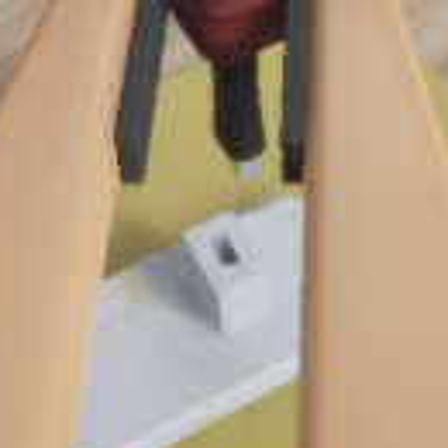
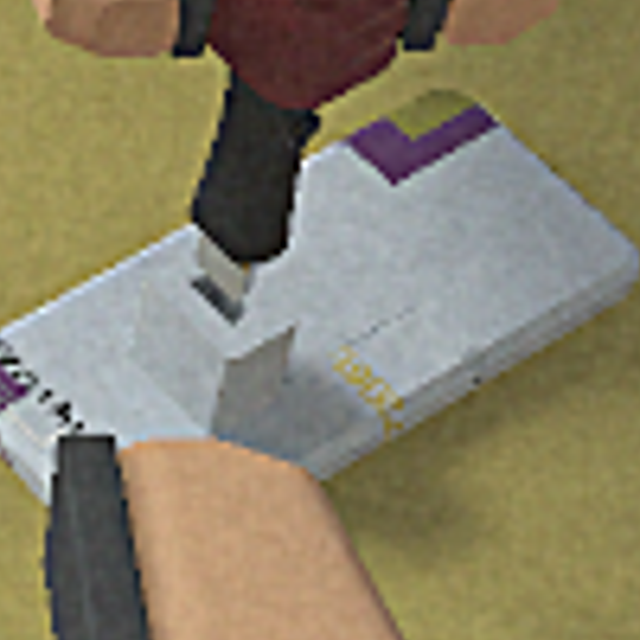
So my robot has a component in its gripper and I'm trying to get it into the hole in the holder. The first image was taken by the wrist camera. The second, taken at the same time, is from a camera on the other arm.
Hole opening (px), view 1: (224, 251)
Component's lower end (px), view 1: (241, 169)
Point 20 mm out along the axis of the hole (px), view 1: (213, 127)
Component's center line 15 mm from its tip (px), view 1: (234, 72)
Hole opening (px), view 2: (221, 296)
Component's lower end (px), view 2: (225, 279)
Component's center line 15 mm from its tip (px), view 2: (265, 119)
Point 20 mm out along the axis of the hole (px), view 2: (274, 88)
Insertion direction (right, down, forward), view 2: [-0.02, 0.64, 0.77]
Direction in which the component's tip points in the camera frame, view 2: [-0.02, 0.64, 0.77]
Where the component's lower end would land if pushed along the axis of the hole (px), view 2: (205, 355)
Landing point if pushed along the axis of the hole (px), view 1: (245, 214)

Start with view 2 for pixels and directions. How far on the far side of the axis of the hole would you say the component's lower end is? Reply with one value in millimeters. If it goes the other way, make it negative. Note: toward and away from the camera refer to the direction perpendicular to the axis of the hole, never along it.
-5.0

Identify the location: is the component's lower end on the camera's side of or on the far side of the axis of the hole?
Camera's side

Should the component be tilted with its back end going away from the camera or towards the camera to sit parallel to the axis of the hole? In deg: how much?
0°
